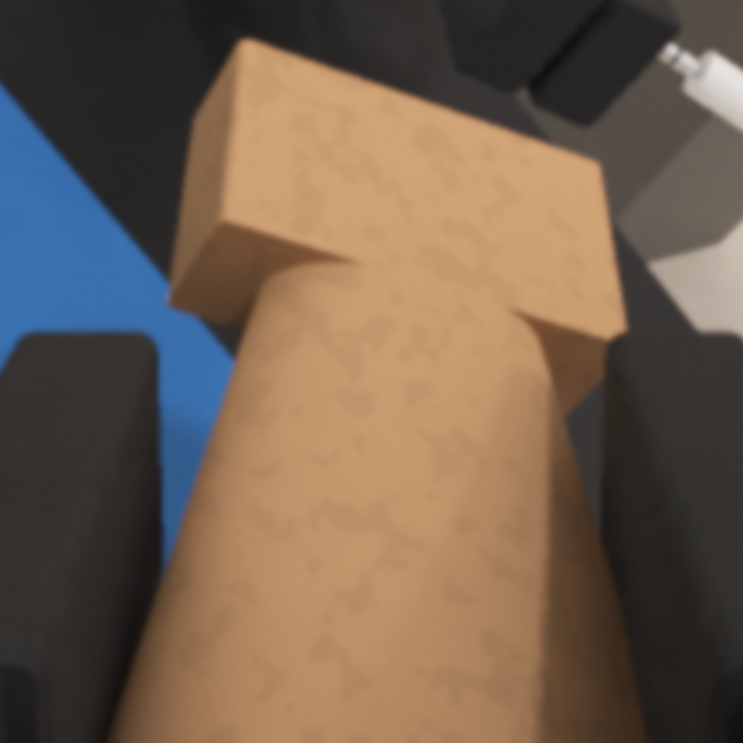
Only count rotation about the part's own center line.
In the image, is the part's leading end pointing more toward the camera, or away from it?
away
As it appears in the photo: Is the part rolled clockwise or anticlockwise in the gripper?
clockwise
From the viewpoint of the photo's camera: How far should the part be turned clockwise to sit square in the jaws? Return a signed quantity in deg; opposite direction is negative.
-26
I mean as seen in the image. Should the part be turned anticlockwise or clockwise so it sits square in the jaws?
anticlockwise
